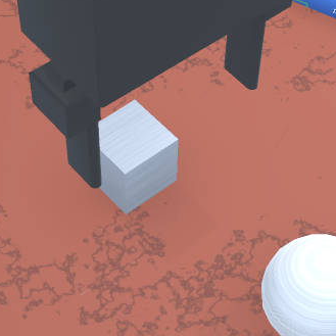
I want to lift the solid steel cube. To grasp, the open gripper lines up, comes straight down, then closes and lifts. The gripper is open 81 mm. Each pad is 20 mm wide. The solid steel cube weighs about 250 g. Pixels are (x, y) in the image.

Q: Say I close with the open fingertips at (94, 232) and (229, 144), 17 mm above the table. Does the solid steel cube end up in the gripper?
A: No.
